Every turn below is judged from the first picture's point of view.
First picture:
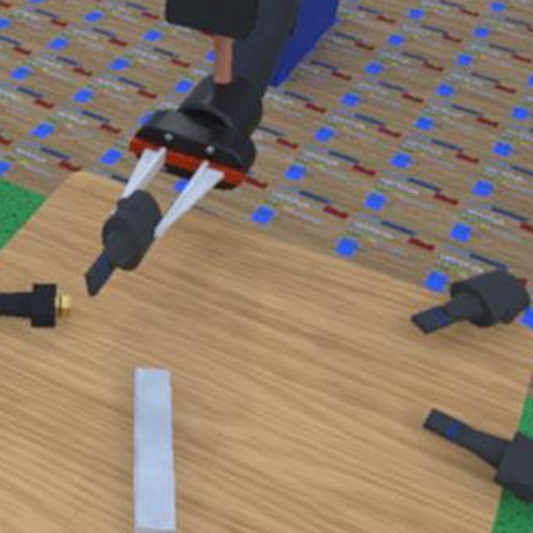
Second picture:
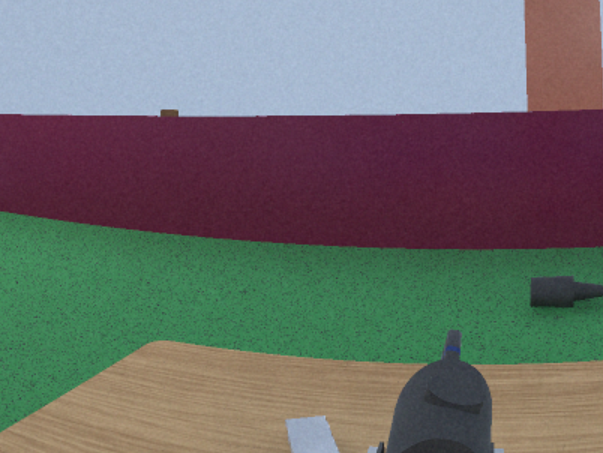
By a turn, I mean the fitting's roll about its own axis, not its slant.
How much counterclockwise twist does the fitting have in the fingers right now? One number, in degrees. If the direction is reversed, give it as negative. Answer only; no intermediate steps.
+15.7
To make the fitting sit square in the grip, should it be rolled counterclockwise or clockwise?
Clockwise
